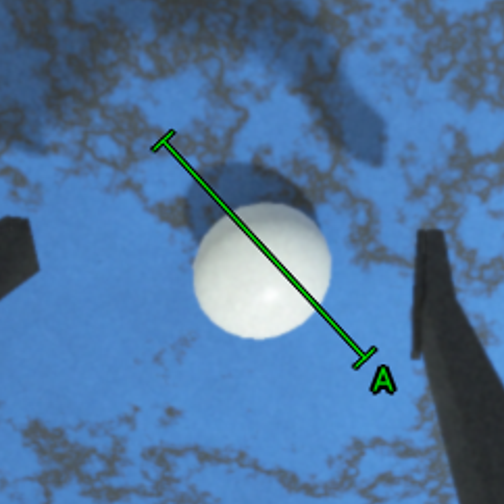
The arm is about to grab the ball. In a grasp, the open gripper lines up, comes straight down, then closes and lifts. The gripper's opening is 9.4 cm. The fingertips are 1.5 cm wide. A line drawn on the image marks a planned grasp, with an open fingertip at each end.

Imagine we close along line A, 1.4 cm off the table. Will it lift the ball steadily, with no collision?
Yes
